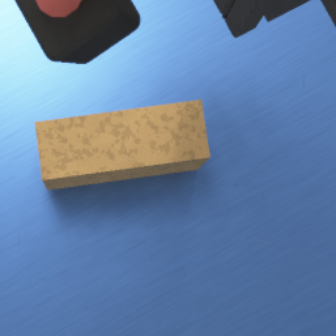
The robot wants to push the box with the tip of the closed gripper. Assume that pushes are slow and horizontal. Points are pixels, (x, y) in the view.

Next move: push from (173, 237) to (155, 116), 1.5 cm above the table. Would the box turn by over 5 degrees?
Yes
